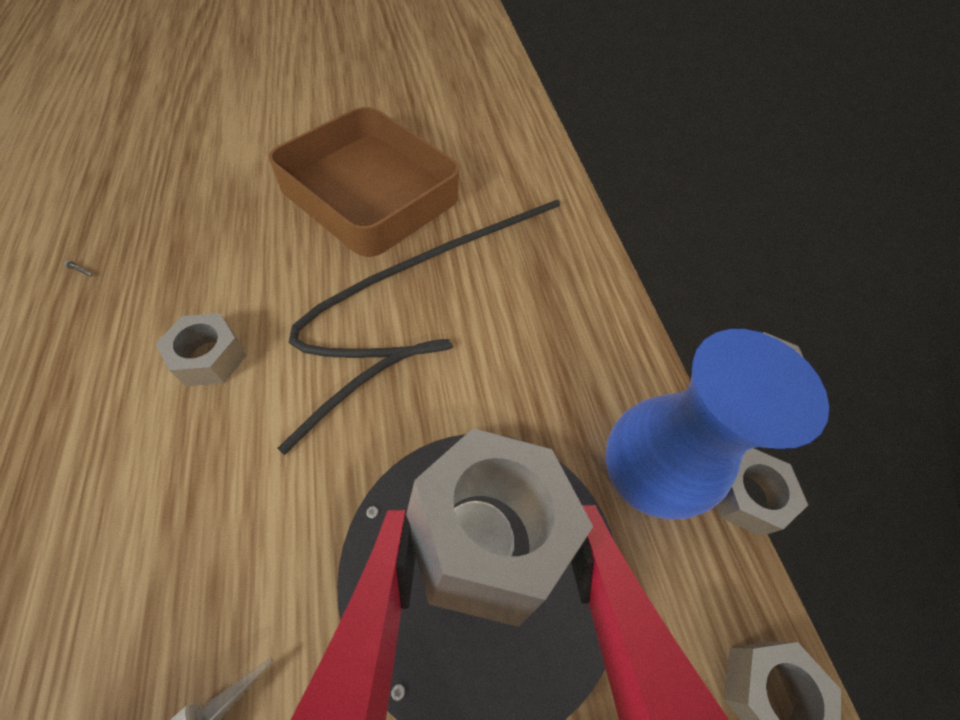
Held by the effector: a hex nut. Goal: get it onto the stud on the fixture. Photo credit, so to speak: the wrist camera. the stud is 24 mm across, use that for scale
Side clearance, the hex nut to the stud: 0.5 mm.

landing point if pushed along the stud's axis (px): [480, 549]
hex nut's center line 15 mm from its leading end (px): [499, 513]
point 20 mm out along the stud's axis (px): [480, 525]
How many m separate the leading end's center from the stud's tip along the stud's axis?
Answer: Hard to tell from nearly end-on: roughly 0.0120 to 0.0280 m. A look from the side would help.
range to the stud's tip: 15.1 cm
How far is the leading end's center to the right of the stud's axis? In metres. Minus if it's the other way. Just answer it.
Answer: 0.0013
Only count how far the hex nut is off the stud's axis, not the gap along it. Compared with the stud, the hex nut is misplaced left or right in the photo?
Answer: Right
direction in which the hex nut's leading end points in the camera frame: [-0.22, 0.69, 0.69]
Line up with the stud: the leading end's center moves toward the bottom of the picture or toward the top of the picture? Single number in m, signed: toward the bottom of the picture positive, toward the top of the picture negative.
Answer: -0.0030
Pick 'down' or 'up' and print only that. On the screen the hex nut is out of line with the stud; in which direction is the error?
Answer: down
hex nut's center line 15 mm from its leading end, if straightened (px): [489, 528]
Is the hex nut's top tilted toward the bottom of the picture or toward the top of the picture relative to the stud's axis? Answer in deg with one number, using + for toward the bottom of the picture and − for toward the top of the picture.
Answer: -14
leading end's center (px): [485, 538]
